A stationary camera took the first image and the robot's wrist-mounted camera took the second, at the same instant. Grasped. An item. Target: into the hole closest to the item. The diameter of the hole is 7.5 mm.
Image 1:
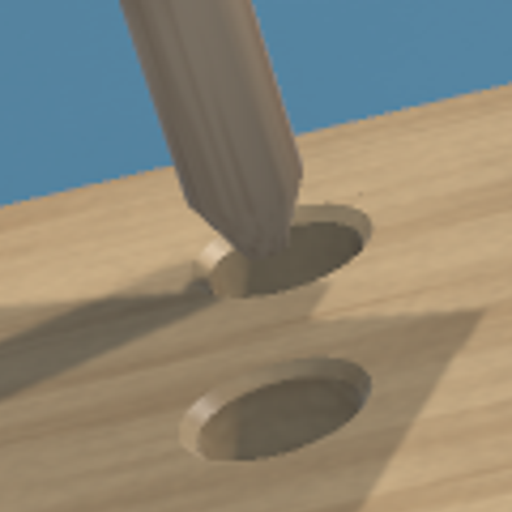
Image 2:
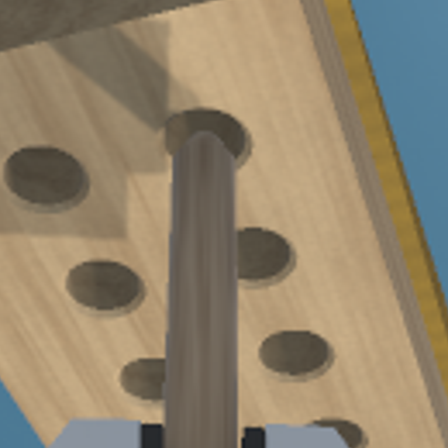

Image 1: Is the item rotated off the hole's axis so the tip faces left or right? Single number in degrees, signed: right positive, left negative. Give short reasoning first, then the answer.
Tip at [265, 248]
10 mm back along its center line: [202, 53]
If it were straight, that would be at [202, 53]
The difference has a component of 0.6 px right
At about 22.14 px/mm, that's 0.6 / 22.14 = 0.0 mm
Its back end leans asin(0.0 / 10) = 0° that way
Final answer: 0
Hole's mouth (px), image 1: [281, 250]
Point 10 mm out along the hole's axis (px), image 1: [218, 55]
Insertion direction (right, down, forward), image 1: [0.21, 0.79, 0.58]
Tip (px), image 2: [204, 139]
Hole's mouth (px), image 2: [204, 144]
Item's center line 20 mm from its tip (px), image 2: [202, 304]
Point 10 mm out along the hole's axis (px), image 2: [202, 222]
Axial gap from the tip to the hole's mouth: 0.2 mm
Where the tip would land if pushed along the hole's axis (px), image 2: [204, 138]
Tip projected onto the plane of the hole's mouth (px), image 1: [266, 251]
